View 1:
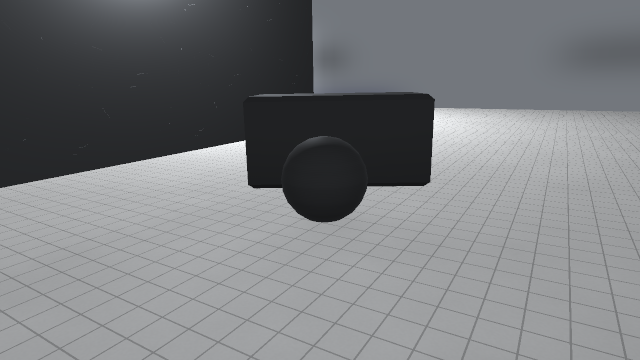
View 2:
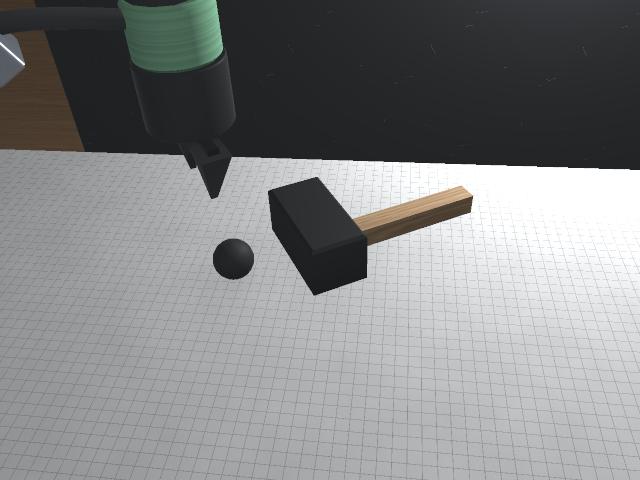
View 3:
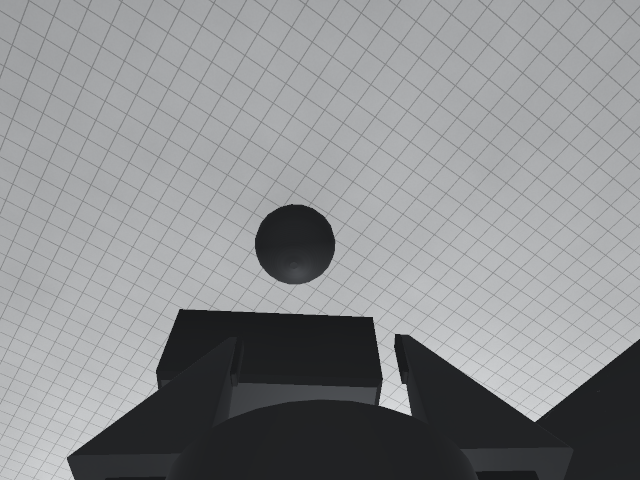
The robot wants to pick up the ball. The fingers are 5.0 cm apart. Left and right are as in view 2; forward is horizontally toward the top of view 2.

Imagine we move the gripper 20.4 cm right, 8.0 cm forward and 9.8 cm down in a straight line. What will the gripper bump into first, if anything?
The mallet
